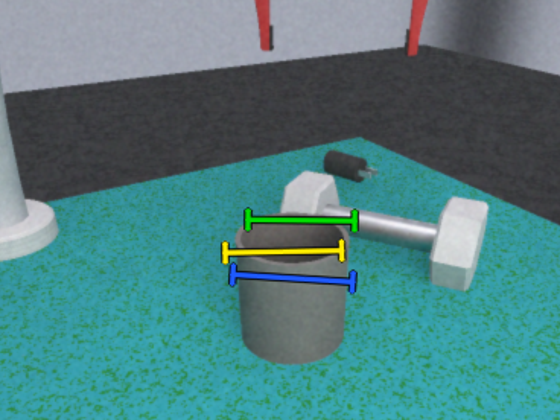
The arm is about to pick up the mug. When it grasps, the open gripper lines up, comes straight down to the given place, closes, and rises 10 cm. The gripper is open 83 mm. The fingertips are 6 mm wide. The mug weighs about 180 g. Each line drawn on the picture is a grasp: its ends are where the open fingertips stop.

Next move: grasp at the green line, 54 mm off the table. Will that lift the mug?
No
